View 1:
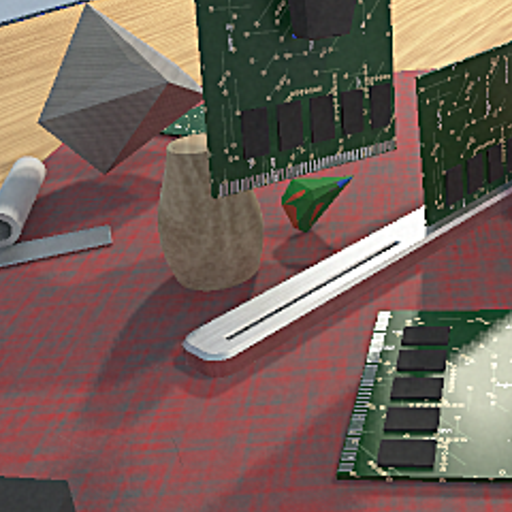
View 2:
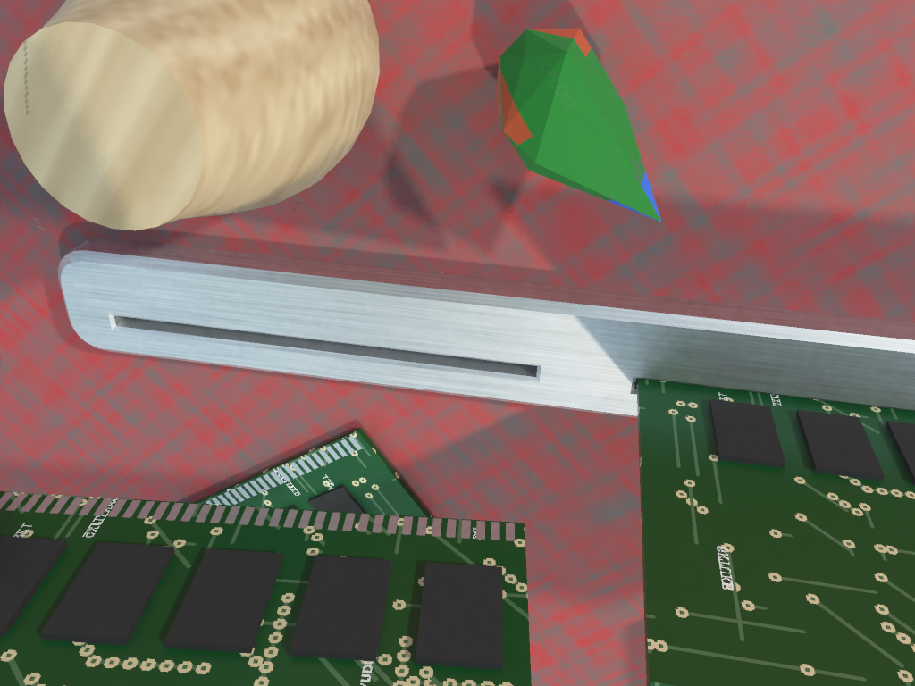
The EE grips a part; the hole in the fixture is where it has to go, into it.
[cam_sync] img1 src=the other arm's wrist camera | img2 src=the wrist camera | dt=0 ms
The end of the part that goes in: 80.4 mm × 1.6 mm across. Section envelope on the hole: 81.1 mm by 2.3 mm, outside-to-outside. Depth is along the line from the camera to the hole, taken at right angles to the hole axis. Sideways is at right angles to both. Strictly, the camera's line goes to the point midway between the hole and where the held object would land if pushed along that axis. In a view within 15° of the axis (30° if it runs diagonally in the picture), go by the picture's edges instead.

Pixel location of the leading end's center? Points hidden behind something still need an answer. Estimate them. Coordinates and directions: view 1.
(313, 171)
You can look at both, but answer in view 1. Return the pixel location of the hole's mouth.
(319, 285)
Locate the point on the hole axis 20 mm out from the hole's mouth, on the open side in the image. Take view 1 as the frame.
(313, 233)
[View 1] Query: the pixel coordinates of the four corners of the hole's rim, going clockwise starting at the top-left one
(227, 335), (392, 242), (397, 243), (232, 337)
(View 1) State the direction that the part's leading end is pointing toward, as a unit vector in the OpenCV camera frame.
[0.03, 0.97, 0.24]
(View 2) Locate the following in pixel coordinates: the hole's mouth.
(316, 347)
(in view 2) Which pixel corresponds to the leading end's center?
(236, 508)
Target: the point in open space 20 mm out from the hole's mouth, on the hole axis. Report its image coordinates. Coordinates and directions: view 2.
(277, 410)
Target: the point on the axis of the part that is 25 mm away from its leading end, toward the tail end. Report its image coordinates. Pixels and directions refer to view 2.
(171, 654)
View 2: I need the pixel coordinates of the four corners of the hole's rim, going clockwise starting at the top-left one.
(117, 317), (530, 367), (529, 378), (119, 328)
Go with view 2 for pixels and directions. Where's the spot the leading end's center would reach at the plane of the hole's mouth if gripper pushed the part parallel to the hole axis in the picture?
(329, 352)
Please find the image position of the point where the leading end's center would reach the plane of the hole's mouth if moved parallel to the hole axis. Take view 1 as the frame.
(326, 283)
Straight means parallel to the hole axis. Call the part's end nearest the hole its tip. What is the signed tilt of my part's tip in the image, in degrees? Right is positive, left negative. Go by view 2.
-5°
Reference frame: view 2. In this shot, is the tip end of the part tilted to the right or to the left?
It's tilted to the left.
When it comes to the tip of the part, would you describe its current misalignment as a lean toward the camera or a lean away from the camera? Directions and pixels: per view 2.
Away
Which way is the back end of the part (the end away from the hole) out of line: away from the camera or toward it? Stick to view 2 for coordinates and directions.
Toward it
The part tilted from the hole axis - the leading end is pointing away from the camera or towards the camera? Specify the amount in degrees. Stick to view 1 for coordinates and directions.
towards, 7 degrees
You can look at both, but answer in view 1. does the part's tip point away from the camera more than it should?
no
